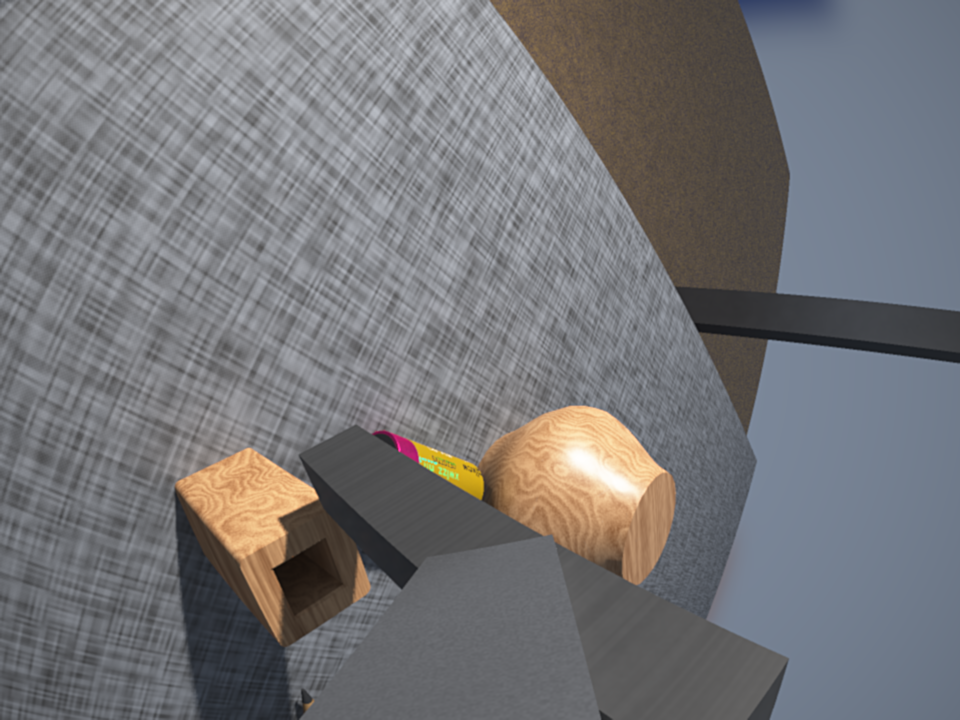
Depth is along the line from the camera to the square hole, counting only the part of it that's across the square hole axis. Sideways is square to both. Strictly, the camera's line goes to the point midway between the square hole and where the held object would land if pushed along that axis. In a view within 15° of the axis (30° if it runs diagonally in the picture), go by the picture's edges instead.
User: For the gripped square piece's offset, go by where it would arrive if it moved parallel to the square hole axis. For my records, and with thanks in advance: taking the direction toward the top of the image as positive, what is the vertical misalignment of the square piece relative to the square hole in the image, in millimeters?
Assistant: +26.9 mm
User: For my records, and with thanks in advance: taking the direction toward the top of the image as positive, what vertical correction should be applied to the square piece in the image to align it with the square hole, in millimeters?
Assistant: -26.9 mm
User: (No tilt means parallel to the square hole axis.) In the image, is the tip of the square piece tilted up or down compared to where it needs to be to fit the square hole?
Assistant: up
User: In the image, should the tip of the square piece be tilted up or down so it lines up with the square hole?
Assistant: down
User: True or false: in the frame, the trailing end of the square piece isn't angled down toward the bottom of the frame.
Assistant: False
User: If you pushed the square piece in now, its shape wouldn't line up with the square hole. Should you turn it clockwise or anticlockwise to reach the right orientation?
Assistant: Turn it clockwise.
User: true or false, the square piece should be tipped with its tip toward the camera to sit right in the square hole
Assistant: true
